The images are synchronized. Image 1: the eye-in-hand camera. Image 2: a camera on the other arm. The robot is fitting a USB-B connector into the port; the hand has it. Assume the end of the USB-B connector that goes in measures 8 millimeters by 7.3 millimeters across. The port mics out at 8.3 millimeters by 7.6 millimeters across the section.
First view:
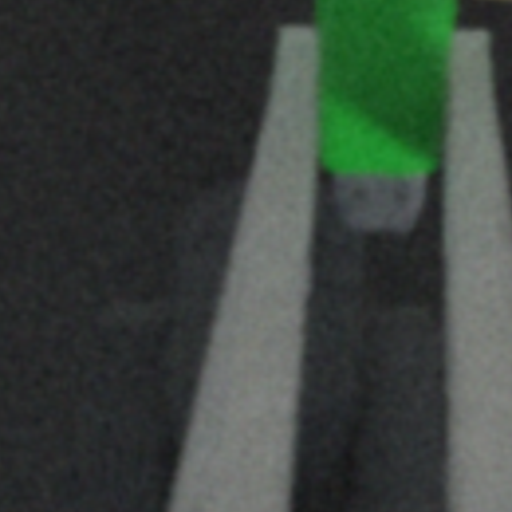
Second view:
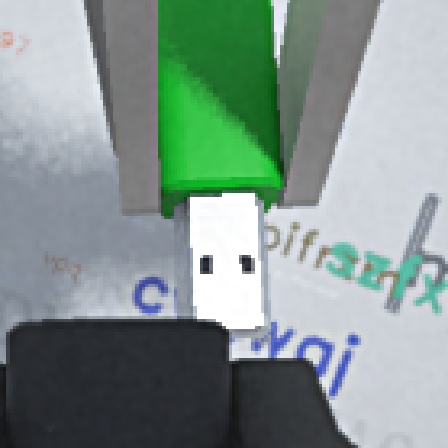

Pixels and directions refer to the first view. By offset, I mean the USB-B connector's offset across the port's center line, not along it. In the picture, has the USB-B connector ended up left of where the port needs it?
No

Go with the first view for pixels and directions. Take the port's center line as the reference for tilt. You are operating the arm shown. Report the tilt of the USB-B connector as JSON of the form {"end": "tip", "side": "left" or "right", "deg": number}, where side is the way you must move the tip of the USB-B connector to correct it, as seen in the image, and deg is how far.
{"end": "tip", "side": "left", "deg": 2}

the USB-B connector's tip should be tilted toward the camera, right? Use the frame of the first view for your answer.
no

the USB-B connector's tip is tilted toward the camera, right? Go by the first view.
yes

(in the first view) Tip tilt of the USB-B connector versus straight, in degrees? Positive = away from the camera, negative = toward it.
-2°

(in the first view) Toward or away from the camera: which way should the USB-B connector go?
Toward the camera

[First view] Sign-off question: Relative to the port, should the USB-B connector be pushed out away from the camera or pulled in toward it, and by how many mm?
In toward the camera, 7.5 mm
